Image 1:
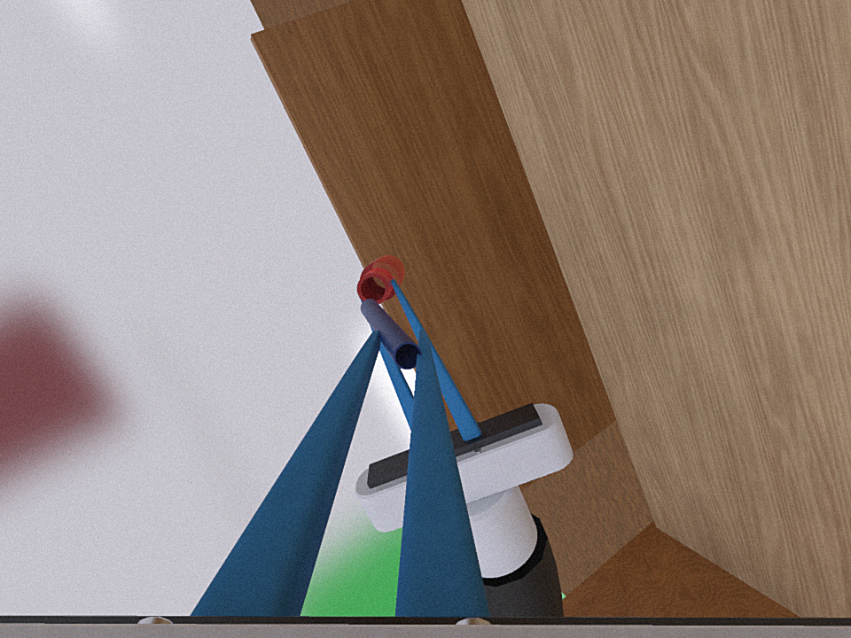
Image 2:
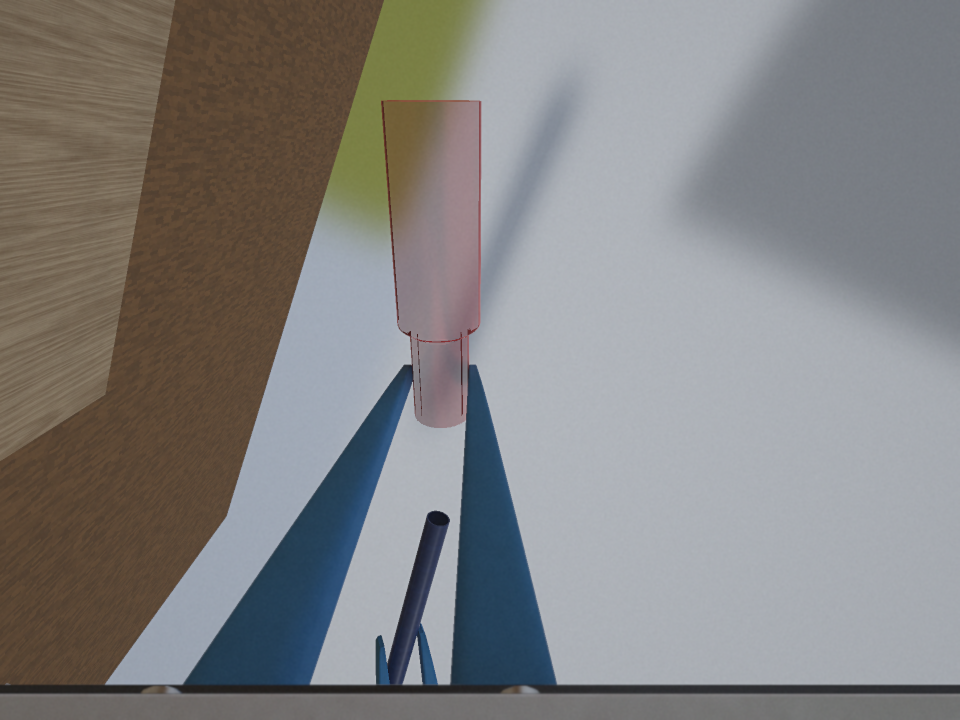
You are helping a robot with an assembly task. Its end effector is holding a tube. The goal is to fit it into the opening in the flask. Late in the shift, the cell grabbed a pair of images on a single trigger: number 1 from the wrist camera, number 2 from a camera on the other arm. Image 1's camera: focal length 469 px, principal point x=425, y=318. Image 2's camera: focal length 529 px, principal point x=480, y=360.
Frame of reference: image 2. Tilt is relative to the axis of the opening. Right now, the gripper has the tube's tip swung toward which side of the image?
Right

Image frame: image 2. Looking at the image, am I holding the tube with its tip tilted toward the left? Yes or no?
No

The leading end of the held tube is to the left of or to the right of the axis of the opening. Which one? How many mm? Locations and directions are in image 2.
left, 3 mm

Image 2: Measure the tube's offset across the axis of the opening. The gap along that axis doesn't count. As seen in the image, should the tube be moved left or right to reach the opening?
Right

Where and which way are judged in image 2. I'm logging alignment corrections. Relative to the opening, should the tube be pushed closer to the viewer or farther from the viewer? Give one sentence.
It should be pushed farther from the viewer.

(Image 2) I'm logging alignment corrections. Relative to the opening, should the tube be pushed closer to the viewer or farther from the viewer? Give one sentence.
It should be pushed farther from the viewer.

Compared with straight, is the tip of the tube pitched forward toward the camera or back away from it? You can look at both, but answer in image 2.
The tip is pitched back away from the camera.

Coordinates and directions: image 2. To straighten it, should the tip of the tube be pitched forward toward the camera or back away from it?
The tip should be pitched forward toward the camera.
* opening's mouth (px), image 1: x=372, y=289
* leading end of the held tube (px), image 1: x=369, y=307
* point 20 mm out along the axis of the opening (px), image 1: x=368, y=294
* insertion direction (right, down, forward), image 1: [0.02, -0.20, 0.98]
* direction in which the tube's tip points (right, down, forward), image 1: [-0.25, -0.20, 0.95]
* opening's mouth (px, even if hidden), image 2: x=442, y=412
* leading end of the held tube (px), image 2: x=438, y=518
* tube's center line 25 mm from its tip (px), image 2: x=424, y=568
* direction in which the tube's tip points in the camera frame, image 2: [0.25, -0.90, -0.35]
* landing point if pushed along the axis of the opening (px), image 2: x=434, y=419
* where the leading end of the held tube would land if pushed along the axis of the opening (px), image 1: x=379, y=294

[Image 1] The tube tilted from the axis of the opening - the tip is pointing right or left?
left

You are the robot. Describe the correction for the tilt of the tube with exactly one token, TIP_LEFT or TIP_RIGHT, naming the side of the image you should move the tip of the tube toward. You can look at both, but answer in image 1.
TIP_RIGHT
